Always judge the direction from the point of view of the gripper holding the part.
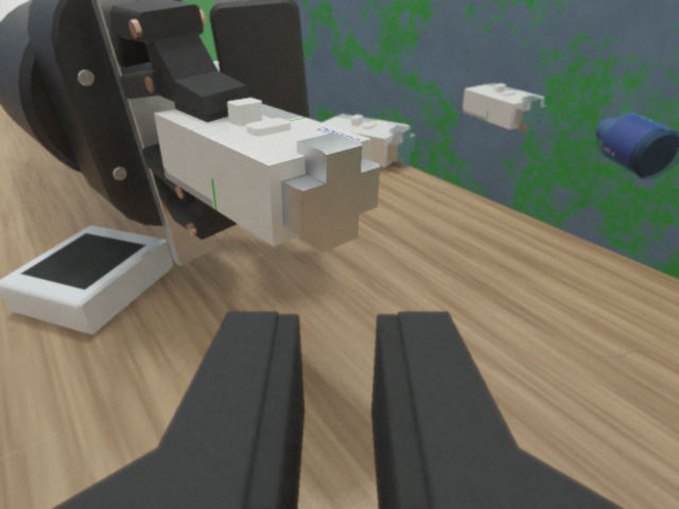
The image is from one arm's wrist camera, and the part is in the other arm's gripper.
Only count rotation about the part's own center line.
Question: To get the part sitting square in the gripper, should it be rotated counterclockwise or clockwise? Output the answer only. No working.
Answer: Clockwise
